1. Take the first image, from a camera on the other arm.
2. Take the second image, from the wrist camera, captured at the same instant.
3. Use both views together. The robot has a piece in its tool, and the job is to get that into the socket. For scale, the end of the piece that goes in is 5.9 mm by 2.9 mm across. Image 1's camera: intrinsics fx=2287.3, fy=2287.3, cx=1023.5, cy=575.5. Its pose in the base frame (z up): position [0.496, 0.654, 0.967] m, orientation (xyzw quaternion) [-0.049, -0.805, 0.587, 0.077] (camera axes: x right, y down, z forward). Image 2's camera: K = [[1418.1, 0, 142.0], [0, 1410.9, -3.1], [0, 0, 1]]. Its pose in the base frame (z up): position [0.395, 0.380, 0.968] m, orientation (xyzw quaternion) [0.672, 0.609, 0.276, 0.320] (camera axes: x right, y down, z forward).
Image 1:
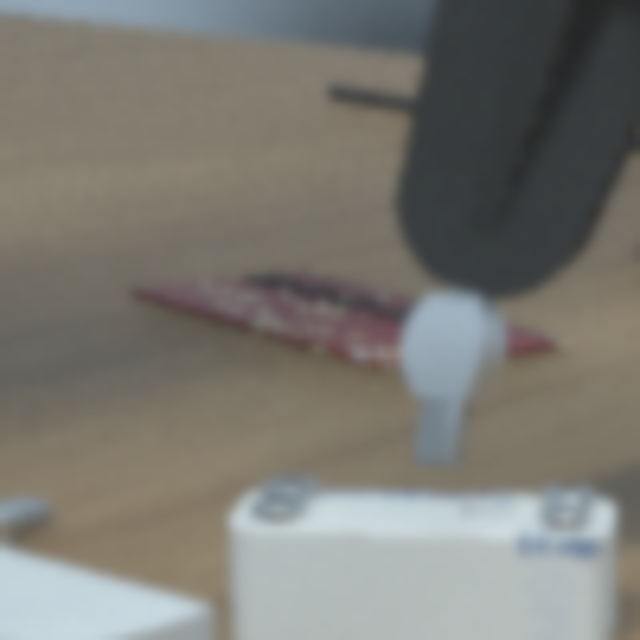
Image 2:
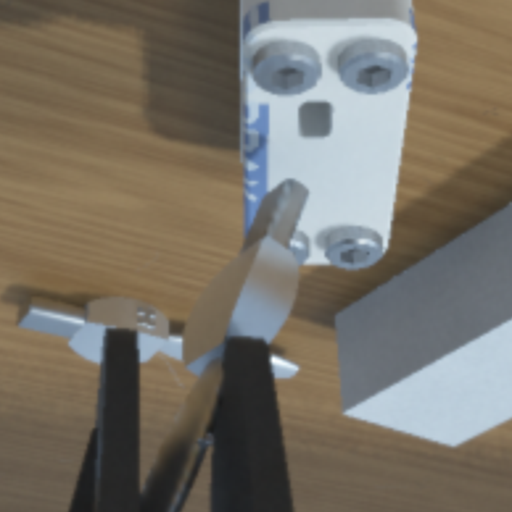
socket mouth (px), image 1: (486, 511)
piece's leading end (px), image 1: (437, 465)
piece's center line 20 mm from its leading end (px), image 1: (460, 302)
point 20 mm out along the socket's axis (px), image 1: (486, 347)
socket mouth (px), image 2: (315, 119)
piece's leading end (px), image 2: (286, 194)
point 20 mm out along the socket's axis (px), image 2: (328, 304)
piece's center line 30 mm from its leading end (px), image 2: (179, 456)
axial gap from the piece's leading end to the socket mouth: 4.7 mm
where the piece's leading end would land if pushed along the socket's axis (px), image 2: (284, 155)
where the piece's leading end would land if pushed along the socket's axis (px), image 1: (437, 502)
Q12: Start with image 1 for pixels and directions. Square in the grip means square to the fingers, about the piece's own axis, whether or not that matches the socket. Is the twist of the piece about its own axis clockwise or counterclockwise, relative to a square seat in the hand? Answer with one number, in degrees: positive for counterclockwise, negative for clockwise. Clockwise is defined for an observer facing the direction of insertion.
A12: -23.7
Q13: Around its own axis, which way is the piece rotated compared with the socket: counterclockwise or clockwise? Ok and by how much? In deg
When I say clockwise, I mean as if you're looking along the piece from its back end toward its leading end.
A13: clockwise, 30.9°
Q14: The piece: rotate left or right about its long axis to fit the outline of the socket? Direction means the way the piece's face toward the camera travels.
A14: right
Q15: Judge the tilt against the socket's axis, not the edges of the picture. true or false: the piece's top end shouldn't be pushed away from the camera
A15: true
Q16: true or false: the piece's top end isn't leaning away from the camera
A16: false
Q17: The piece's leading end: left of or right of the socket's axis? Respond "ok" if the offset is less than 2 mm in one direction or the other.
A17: left
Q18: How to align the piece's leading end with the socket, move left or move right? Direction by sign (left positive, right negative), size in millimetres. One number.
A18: -5.8
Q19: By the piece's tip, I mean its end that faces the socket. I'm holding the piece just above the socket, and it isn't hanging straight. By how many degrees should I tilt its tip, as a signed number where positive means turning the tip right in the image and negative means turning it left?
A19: 8.4°
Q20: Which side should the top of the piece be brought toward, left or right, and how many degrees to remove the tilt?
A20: Left, 8.4°
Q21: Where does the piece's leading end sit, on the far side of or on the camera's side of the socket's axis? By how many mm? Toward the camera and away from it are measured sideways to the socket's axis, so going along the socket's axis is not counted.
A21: far side, 3.6 mm
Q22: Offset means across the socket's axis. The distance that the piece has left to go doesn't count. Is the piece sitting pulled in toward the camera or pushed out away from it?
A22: Pushed out away from the camera, 3.6 mm.
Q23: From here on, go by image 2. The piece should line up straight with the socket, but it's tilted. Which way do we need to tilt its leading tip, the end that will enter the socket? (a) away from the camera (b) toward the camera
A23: b
